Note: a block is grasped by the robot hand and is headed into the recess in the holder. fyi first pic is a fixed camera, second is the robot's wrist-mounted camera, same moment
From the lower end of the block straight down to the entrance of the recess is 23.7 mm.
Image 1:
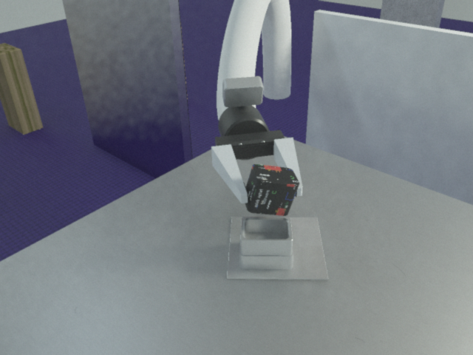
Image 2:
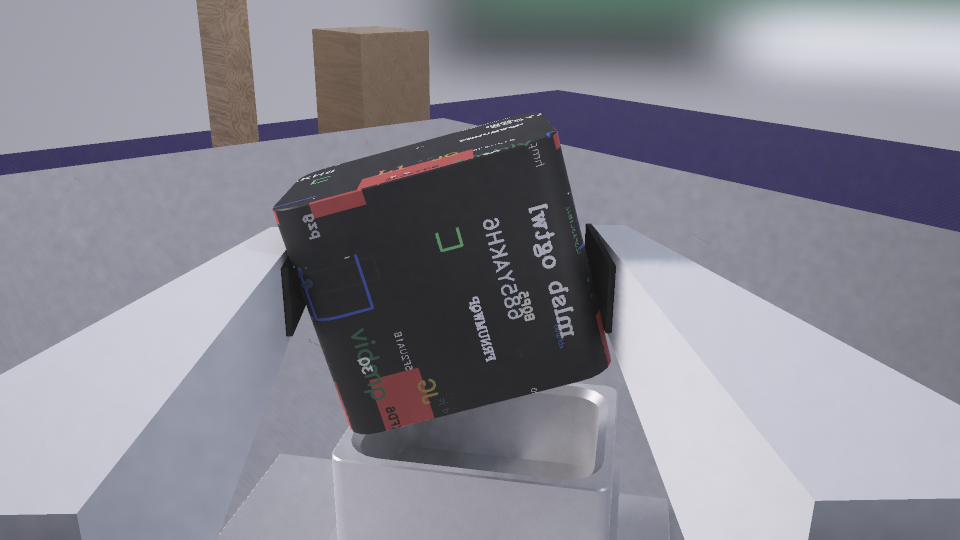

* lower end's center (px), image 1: (265, 205)
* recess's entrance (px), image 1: (266, 228)
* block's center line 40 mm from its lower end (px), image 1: (274, 179)
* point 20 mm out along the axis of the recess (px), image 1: (266, 215)
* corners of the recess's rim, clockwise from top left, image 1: (244, 218), (287, 218), (289, 238), (244, 238)
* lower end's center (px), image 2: (477, 366)
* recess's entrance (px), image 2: (484, 419)
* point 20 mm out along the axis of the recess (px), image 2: (485, 347)
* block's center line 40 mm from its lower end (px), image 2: (427, 195)
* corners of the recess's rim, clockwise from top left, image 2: (398, 373), (601, 392), (593, 477), (351, 450)
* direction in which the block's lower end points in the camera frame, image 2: [0.26, 0.92, 0.30]
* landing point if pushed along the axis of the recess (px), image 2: (477, 458)
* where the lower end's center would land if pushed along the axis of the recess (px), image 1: (265, 219)

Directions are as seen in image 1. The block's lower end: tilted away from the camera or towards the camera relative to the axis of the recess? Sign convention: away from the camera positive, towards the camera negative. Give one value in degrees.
-1.4

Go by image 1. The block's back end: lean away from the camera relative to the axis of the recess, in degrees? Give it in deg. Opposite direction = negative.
1.4

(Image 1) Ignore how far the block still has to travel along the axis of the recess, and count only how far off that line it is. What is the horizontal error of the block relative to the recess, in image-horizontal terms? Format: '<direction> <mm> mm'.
left 1.8 mm

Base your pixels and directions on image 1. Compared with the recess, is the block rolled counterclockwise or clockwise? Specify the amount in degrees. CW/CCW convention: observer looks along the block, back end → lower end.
counterclockwise, 13.0 deg

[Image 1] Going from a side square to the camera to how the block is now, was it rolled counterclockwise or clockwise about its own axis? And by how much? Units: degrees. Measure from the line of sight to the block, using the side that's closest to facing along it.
counterclockwise, 24.8 deg

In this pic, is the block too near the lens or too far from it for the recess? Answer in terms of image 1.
Too far

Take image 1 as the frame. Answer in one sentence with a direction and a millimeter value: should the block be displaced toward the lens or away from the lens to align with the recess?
It should be displaced 17.2 mm toward the lens.
